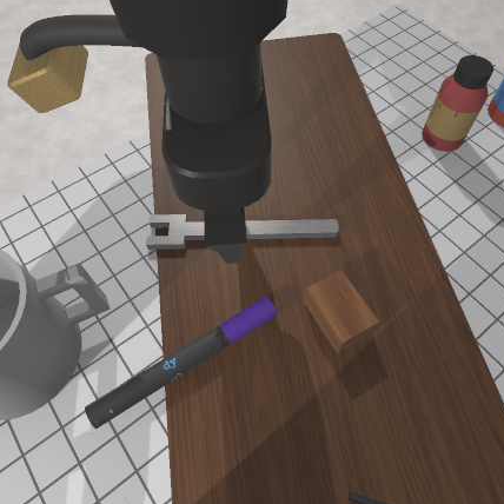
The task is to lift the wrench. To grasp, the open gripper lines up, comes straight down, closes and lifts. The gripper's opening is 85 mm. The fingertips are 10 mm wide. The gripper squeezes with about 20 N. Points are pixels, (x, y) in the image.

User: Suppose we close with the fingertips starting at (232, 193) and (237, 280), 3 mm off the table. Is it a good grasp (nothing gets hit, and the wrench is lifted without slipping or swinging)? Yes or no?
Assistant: Yes
